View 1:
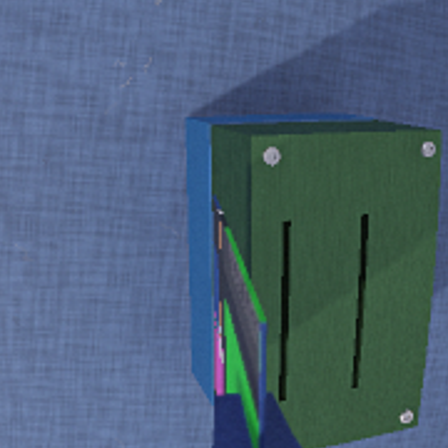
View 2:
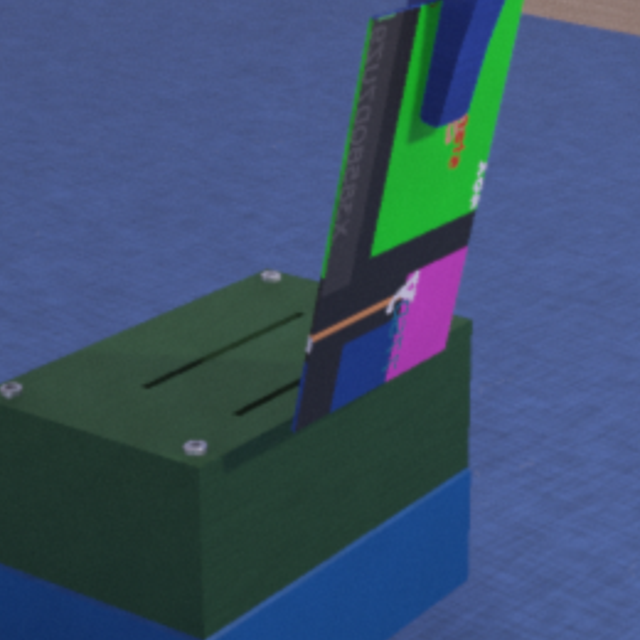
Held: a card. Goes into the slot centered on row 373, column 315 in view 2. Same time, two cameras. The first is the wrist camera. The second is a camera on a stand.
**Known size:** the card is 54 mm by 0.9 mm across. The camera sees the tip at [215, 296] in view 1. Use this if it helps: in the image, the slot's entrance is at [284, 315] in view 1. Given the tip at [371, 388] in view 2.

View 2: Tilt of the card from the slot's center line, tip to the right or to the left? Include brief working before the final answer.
Tip at [371, 388]
50 mm back along its center line: [417, 169]
If it were straight, that would be at [373, 154]
The difference has a component of 43.8 px to the right
At about 5.1 px/mm, that's 43.8 / 5.1 = 8.6 mm
Its rear end leans asin(8.6 / 50) = 10° that way, so its tip points to the left
Answer: left

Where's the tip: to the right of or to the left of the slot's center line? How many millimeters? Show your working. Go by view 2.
Tip at [371, 388], slot at [315, 373]
Gap along the axis ≈ 5.4 mm
Pushed straight in, it lands at [371, 412]
Its miss has a component of 55.8 px to the right
Scale that way ≈ 4.71 px/mm
Offset = 55.8 / 4.71 = 11.8 mm
Answer: right, 11.8 mm

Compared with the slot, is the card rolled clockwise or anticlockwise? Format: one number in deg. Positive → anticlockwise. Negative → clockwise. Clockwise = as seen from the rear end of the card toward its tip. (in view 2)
0

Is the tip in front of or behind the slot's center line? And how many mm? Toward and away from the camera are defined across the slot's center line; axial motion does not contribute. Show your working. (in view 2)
View 2: tip at [371, 388], slot at [315, 373]
View 1: tip at [215, 296], slot at [284, 315]
Let g be the gap along the axis, d the offset away from view 2's camera, and s the offset to the right in view 2
s ≈ 11.9 mm
In view 2 it looks -3.2 mm out along the axis: 0.92 g + 0.38 d - 0.01 s = -3.2
In view 1 it looks -16.9 mm out along the axis: 0.51 g + 0.85 d - 0.13 s = -16.9
Solving: g = 5.5 mm, d = -21.3 mm
Answer: in front, 21.3 mm

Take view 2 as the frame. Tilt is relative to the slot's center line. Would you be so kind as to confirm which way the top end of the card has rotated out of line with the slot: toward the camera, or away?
Toward

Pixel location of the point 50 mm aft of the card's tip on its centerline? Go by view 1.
[235, 382]

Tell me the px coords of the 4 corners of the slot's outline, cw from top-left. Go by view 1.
[282, 221], [290, 220], [285, 400], [278, 401]

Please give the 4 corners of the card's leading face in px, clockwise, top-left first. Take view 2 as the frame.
[295, 428], [437, 350], [440, 351], [298, 430]

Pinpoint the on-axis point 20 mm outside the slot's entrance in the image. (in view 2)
[315, 286]

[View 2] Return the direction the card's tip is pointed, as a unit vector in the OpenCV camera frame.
[-0.20, 0.87, 0.45]

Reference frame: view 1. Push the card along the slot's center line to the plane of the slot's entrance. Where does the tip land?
[210, 290]

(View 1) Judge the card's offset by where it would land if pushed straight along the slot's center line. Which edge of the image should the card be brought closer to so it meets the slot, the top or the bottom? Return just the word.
bottom

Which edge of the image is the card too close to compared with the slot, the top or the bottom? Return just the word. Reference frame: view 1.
top
